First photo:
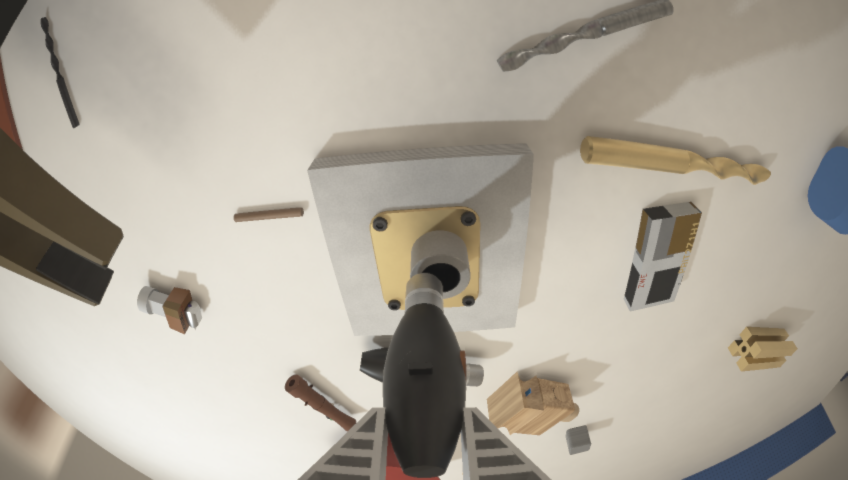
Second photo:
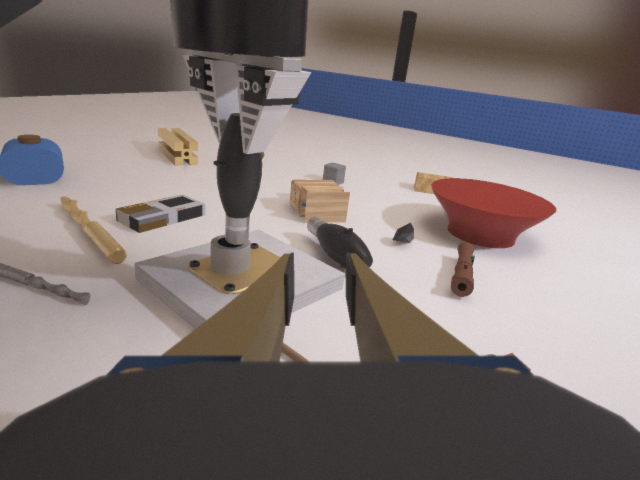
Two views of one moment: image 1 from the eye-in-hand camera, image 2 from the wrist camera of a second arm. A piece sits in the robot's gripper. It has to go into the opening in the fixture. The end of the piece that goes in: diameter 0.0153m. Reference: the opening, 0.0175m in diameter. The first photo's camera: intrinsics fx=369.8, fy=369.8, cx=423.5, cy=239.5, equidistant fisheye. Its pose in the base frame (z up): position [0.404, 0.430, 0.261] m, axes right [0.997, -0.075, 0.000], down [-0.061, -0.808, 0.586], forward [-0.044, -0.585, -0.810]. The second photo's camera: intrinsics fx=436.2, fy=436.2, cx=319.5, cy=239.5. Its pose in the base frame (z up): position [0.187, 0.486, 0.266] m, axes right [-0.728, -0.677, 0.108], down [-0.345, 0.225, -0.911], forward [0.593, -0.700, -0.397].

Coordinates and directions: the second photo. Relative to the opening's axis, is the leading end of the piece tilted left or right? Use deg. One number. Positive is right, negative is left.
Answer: 0
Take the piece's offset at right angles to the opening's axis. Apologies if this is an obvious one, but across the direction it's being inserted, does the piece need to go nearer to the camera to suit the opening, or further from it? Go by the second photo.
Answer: further
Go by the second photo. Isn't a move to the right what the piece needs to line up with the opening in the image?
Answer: No
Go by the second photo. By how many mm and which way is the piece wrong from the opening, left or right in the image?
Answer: 4 mm right
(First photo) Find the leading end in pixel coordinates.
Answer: (424, 284)
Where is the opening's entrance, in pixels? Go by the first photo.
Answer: (440, 278)
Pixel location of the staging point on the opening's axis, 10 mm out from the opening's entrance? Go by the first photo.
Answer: (441, 294)
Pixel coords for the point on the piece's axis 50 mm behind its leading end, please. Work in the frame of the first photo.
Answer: (424, 387)
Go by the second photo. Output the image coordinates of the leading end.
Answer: (236, 240)
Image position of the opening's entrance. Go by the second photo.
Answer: (230, 241)
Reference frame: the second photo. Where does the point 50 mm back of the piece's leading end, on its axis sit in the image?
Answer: (239, 165)
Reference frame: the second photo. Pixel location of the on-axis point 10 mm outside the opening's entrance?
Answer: (231, 228)
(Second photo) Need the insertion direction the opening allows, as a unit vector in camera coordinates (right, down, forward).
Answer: [-0.11, 0.91, 0.40]
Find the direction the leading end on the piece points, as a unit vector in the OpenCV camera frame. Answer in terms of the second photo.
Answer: [-0.11, 0.91, 0.40]
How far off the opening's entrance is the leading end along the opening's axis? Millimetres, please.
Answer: 4 mm
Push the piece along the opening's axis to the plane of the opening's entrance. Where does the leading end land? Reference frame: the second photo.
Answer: (236, 245)
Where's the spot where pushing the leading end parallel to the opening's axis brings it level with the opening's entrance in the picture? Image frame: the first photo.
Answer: (424, 278)
